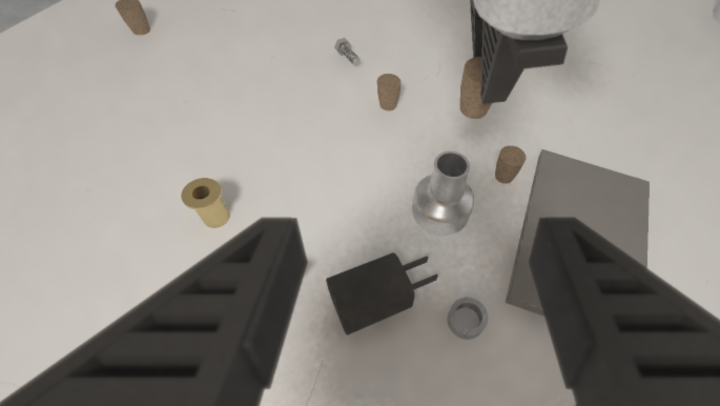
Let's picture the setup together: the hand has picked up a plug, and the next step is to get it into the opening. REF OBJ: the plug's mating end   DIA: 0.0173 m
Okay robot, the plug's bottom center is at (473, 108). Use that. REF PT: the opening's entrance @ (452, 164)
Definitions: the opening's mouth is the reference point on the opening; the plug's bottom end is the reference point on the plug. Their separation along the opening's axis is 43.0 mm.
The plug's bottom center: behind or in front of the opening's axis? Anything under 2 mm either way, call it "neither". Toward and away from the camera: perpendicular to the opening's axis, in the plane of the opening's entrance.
neither
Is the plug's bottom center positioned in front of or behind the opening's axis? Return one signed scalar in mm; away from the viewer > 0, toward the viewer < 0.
1
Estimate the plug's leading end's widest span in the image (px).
28
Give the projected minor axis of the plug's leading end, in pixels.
19
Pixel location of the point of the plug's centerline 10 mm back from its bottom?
(477, 92)
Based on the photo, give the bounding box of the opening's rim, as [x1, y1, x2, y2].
[437, 153, 467, 176]
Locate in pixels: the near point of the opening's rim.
(449, 176)
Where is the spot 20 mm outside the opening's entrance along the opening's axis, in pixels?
(457, 140)
